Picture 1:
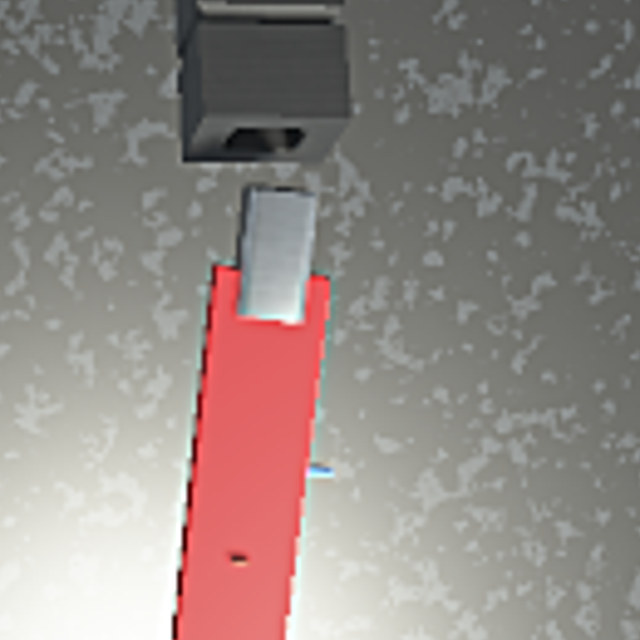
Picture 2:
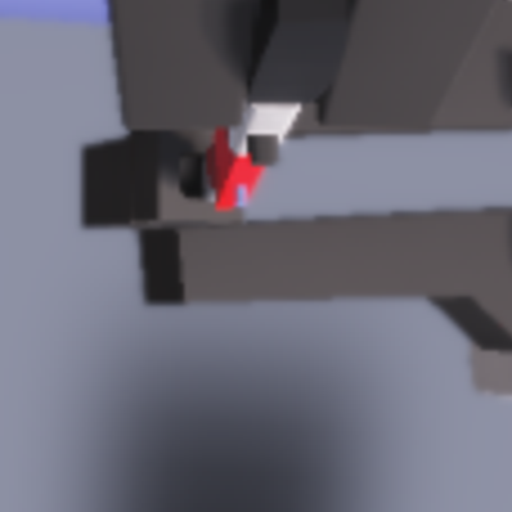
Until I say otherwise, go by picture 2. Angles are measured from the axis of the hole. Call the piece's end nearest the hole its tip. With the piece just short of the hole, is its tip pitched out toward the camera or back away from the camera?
Back away from the camera
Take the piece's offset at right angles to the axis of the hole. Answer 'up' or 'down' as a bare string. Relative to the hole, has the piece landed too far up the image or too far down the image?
down
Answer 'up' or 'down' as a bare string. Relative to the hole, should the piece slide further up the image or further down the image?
up
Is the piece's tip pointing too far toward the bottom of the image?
Yes
